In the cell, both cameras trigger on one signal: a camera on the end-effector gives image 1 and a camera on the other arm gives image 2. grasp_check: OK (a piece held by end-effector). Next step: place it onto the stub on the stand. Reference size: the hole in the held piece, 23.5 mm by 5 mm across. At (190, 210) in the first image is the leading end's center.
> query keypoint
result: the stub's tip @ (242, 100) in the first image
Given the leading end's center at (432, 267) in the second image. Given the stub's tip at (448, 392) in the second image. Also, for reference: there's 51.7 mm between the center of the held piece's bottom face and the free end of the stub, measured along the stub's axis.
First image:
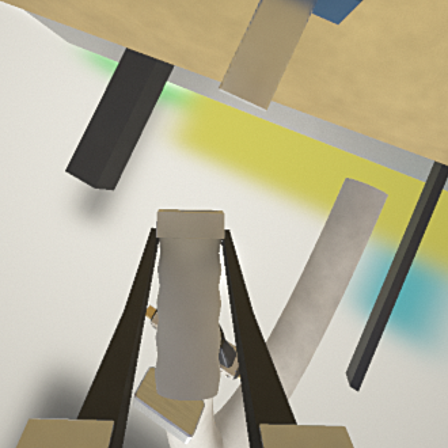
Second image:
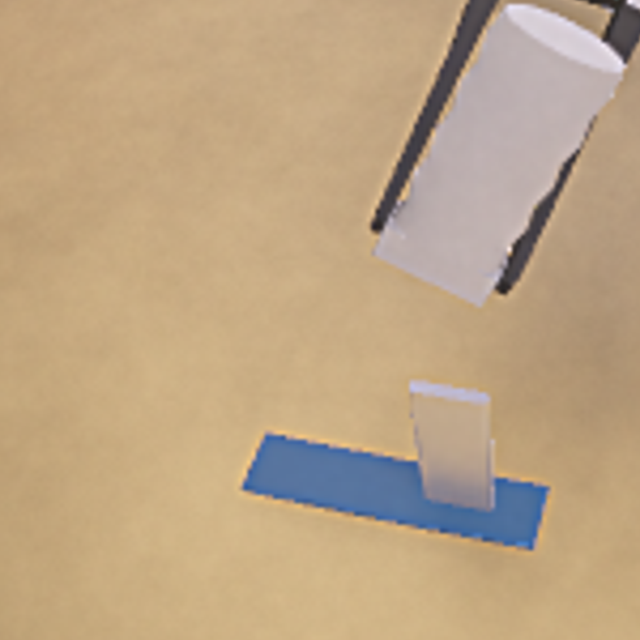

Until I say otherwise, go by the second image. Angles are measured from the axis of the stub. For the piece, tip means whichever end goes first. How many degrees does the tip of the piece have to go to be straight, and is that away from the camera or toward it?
8°, toward the camera

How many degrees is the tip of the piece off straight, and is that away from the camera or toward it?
8°, away from the camera

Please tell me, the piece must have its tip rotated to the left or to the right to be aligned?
To the right.

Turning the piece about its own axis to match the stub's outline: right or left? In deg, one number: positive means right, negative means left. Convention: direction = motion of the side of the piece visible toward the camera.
+1

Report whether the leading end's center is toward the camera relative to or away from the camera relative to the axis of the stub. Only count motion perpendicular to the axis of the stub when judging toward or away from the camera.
toward

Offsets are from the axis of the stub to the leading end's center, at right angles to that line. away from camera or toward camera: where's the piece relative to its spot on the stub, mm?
toward camera, 4.7 mm
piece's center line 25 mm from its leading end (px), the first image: (189, 271)
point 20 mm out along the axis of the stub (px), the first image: (222, 142)
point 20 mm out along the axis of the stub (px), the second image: (444, 343)
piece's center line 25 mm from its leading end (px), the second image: (472, 198)
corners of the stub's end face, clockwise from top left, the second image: (411, 379), (490, 393), (486, 404), (407, 390)
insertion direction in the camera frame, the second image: [0.01, 0.66, 0.75]
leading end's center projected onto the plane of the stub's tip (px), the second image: (445, 406)
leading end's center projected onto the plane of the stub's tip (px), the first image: (241, 102)
